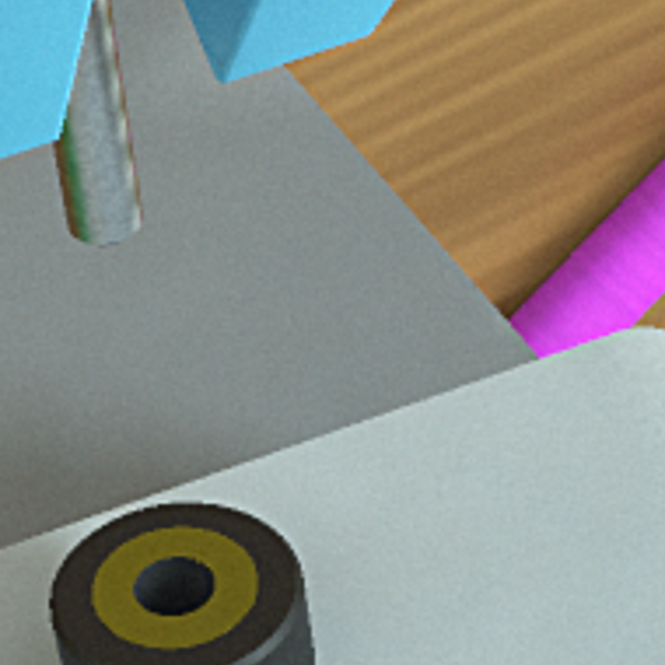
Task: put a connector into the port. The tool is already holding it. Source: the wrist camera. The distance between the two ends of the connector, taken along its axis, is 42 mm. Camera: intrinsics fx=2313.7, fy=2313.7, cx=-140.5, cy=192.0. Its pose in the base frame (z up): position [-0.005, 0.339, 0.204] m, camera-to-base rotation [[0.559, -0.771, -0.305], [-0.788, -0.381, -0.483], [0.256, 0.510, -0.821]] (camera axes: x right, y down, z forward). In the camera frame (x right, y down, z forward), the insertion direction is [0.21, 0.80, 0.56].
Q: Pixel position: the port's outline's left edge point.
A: (133, 593)

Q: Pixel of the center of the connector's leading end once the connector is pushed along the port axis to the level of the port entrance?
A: (165, 540)

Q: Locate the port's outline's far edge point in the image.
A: (169, 557)

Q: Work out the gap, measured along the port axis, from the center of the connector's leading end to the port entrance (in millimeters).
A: 22.8 mm

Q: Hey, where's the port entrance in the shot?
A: (174, 586)

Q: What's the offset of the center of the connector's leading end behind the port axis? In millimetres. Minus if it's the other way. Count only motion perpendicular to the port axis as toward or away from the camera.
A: +3.7

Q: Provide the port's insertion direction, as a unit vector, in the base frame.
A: [-0.67, -0.74, 0.00]

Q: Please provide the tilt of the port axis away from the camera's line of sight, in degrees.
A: 45°

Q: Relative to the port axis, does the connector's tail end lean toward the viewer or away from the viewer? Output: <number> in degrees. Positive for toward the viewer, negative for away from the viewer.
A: +2

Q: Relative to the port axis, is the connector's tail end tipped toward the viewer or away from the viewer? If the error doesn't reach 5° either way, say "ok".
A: ok

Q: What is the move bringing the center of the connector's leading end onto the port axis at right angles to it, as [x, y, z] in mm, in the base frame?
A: [-0.6, 0.6, 3.6]

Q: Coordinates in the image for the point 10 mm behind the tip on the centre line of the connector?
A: (80, 73)

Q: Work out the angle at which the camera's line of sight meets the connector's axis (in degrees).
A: 52°

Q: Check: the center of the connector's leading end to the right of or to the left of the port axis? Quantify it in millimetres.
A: 0.0 mm

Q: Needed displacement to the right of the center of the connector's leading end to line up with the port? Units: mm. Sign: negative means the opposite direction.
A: 0.0

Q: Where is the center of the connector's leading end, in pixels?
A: (106, 229)

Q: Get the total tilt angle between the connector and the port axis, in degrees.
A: 2°
